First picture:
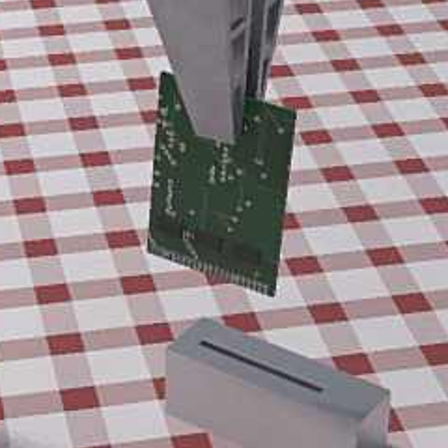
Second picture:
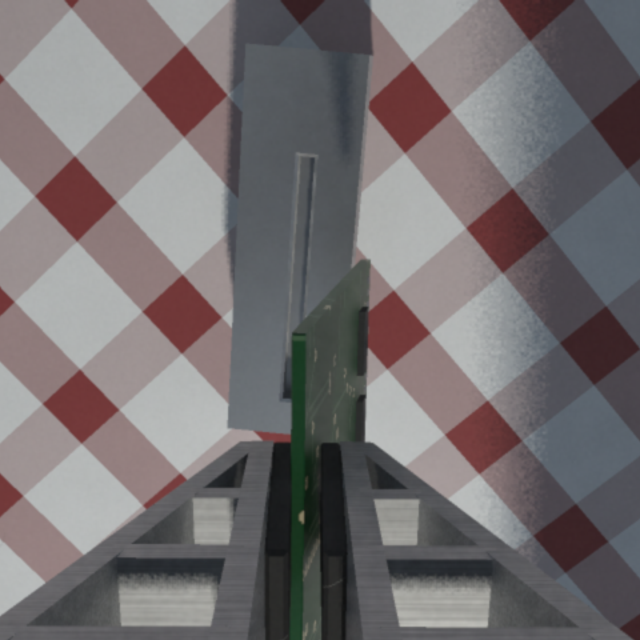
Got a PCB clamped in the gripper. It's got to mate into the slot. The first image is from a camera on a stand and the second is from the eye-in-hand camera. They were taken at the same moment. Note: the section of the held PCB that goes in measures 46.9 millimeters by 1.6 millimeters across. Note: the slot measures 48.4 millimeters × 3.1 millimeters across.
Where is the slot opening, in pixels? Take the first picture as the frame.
(260, 364)
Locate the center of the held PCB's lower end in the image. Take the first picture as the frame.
(209, 274)
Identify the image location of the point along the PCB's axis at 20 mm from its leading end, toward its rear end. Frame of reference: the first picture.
(215, 219)
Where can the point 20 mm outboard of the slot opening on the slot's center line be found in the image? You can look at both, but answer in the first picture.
(261, 316)
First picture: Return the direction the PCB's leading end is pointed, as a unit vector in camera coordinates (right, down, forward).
[-0.07, 0.88, 0.48]
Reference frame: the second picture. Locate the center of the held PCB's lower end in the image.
(361, 400)
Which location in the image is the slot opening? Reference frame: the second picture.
(297, 283)
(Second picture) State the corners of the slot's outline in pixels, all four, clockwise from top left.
(298, 156), (314, 157), (297, 400), (282, 399)
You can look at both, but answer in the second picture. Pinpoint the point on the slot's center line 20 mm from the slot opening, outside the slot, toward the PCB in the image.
(288, 302)
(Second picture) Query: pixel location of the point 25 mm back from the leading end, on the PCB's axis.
(342, 440)
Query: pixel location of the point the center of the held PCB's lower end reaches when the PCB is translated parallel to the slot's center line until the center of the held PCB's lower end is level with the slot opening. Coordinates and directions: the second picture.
(368, 344)
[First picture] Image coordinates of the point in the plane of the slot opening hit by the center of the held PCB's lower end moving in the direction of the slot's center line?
(208, 375)
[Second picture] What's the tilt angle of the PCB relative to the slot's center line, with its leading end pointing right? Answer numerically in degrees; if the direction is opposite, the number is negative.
+5
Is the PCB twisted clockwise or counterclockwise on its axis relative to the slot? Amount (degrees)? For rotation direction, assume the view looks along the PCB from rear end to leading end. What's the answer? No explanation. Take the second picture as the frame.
4° counterclockwise
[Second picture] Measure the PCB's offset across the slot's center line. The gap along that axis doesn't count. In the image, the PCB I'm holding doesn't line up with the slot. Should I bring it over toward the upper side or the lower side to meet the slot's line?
upper
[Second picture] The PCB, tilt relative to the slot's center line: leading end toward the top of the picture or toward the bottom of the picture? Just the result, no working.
Down
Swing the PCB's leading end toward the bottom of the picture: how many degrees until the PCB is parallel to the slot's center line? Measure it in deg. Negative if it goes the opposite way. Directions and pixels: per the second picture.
-2
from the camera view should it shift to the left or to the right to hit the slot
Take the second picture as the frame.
to the left
